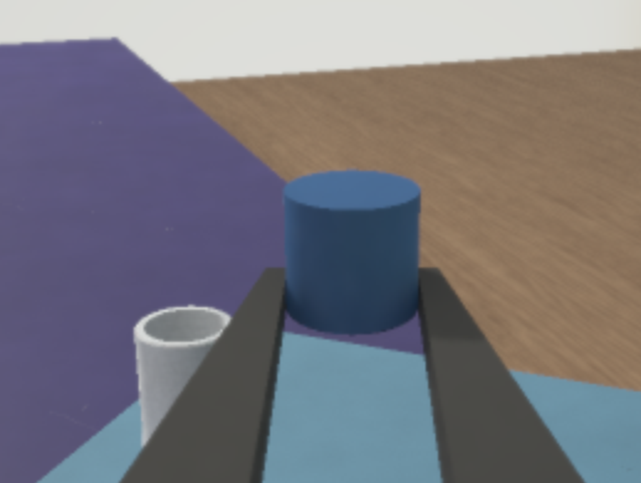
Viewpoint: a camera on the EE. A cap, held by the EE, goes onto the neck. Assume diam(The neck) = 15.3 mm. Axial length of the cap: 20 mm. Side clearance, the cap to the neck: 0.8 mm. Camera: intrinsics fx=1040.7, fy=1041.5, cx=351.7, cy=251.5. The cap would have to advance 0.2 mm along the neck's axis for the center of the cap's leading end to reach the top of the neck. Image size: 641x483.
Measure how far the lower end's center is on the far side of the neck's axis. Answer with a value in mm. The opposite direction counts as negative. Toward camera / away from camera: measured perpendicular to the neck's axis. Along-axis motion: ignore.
+4
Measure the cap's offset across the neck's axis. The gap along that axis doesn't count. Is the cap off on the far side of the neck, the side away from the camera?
Yes
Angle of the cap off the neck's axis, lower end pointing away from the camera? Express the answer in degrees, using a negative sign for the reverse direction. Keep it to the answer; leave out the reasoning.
0
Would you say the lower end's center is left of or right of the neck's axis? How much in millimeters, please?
26 mm right
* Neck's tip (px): [184, 325]
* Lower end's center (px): [352, 308]
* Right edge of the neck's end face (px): [234, 323]
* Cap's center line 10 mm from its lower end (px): [352, 249]
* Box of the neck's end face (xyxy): [134, 305, 234, 346]
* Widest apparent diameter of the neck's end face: 100 px
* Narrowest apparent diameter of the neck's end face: 40 px
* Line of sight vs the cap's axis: 67°
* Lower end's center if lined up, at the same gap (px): [184, 324]
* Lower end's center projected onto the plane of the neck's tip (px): [352, 309]
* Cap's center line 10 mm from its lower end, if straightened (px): [352, 249]
